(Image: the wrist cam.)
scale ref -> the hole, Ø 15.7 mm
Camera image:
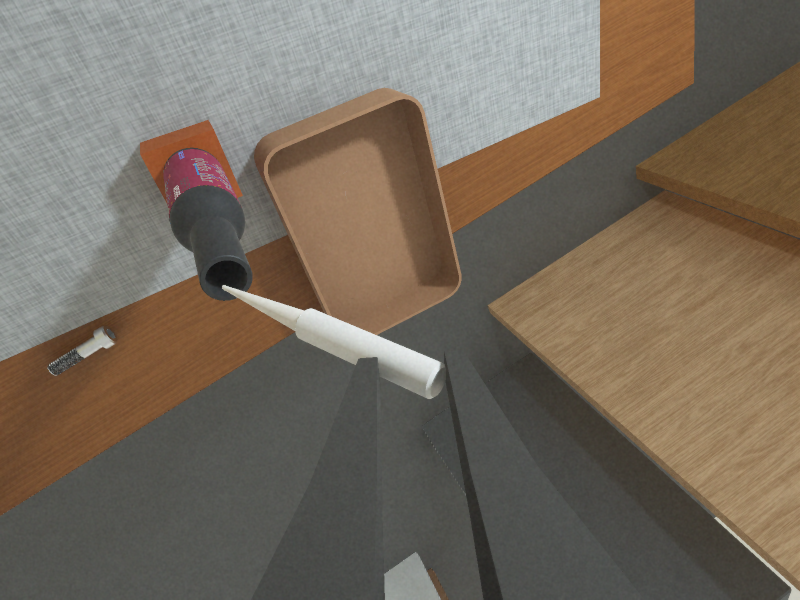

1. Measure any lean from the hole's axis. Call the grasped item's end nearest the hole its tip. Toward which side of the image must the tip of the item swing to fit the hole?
Right
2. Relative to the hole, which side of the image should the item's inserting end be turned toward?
Right
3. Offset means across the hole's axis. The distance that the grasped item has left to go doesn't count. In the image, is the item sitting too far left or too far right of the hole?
Left
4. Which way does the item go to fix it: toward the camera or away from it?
Toward the camera, 0.8 mm.
